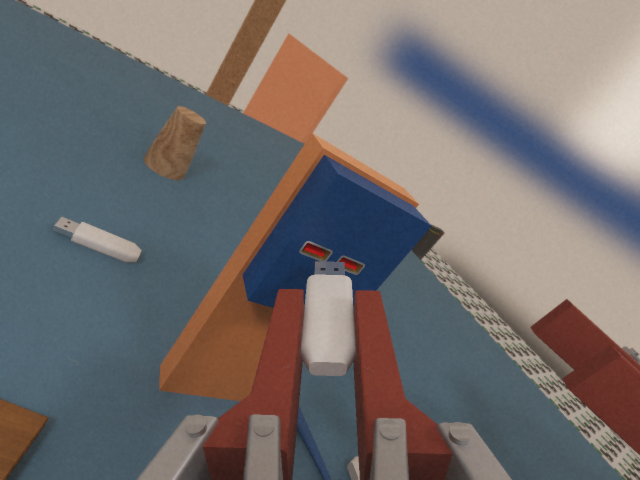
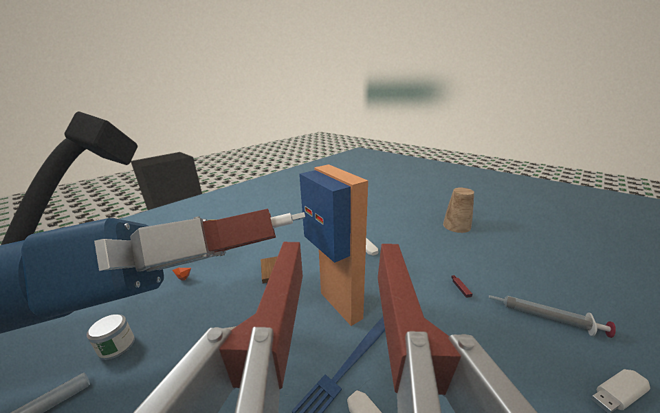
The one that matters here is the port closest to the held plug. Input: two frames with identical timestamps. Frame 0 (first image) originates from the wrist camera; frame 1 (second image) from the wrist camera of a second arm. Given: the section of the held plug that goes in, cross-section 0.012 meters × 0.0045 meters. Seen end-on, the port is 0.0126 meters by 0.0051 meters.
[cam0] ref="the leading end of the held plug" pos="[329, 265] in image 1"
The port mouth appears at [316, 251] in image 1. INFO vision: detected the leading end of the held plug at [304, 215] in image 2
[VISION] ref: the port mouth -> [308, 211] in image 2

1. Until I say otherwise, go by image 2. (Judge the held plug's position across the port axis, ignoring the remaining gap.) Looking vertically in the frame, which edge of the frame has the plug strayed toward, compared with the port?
The bottom edge

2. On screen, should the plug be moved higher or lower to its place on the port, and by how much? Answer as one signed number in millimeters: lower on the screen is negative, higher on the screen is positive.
+2 mm

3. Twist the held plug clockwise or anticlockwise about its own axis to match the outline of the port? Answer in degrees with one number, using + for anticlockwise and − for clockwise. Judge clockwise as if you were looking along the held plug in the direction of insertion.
-34.5

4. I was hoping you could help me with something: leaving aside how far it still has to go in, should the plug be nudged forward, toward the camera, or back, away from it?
back

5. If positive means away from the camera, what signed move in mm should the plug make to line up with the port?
+4 mm

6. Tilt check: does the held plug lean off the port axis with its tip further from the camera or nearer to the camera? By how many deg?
nearer, 18.7°

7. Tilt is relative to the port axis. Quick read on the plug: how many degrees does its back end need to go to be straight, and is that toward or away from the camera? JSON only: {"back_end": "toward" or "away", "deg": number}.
{"back_end": "toward", "deg": 18.7}

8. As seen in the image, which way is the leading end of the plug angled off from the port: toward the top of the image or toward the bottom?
bottom
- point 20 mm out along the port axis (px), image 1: [330, 283]
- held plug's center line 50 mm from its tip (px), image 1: [328, 359]
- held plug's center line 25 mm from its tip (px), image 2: [277, 221]
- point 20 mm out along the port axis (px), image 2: [289, 217]
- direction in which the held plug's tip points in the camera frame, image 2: [0.95, -0.23, 0.20]
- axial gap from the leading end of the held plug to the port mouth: 7 mm
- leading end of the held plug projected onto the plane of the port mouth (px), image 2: [311, 213]
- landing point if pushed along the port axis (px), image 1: [324, 255]
